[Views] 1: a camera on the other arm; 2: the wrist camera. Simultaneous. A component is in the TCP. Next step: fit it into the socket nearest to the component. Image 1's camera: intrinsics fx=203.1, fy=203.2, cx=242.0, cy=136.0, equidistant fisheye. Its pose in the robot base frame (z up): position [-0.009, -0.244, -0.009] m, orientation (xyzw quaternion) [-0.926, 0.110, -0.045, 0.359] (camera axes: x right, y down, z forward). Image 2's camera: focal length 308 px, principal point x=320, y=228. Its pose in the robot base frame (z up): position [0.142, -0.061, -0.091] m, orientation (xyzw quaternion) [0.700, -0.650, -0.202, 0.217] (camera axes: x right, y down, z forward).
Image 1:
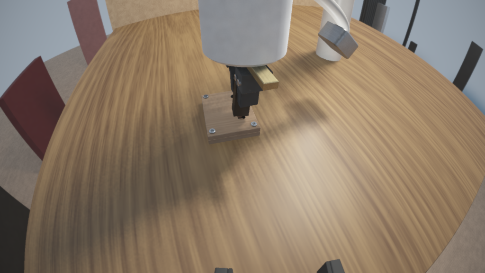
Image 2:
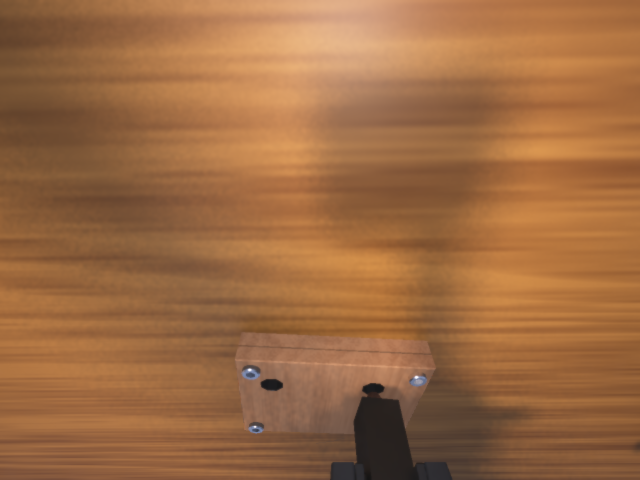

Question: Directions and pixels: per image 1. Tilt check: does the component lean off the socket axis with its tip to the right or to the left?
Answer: Left

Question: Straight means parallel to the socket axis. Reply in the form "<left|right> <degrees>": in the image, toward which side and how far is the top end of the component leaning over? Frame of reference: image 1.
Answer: right 5

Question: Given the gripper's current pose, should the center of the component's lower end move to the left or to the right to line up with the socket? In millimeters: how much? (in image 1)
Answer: 2 mm right

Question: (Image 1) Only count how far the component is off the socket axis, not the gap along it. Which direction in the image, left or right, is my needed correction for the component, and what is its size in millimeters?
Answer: Right, 2 mm
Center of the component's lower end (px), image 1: x=239, y=116
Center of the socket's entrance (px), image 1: x=241, y=117
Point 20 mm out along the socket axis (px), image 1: x=241, y=102
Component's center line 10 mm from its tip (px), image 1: x=240, y=109
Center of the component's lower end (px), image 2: x=372, y=395
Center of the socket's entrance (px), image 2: x=373, y=389
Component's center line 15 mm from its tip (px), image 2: x=379, y=438
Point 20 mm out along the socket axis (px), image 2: x=382, y=451
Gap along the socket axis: 1 mm
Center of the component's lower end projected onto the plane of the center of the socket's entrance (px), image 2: x=372, y=392
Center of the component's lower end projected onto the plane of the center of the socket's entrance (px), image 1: x=239, y=117
